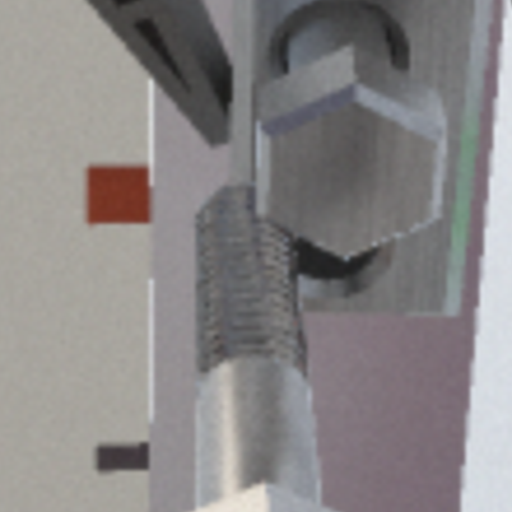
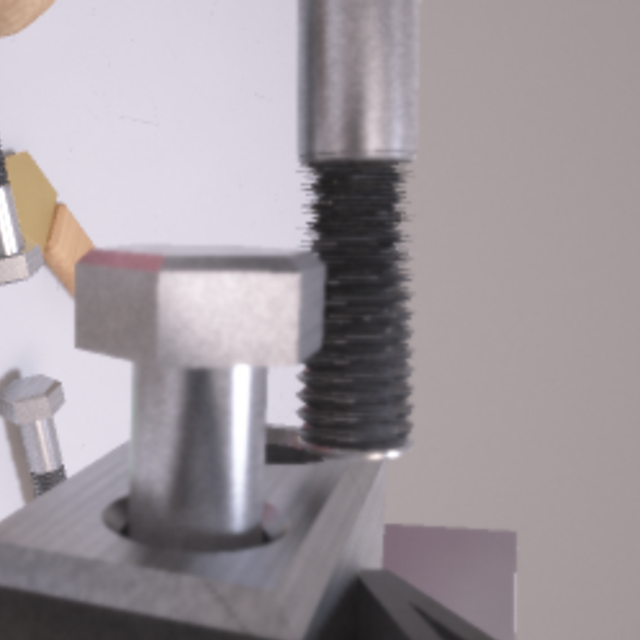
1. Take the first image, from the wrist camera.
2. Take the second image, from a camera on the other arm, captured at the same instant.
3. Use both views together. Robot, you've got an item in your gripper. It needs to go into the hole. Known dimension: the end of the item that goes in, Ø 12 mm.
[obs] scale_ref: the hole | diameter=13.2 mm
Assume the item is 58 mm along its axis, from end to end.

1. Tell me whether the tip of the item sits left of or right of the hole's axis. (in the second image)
right
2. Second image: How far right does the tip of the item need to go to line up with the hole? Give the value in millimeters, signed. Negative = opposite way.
-9
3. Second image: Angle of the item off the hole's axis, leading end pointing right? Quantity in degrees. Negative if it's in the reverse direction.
2
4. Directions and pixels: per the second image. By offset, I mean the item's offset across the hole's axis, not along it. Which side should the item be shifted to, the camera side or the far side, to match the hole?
The far side, 8 mm.
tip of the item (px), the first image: (243, 218)
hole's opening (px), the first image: (328, 246)
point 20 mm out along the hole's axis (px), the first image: (337, 362)
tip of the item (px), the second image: (353, 446)
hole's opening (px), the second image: (266, 444)
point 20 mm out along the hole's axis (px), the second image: (272, 268)
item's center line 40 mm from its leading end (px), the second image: (357, 49)
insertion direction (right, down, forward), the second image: [-0.01, 0.99, 0.13]
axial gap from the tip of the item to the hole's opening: 2 mm
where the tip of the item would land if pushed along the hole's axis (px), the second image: (352, 469)
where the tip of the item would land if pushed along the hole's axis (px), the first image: (243, 206)
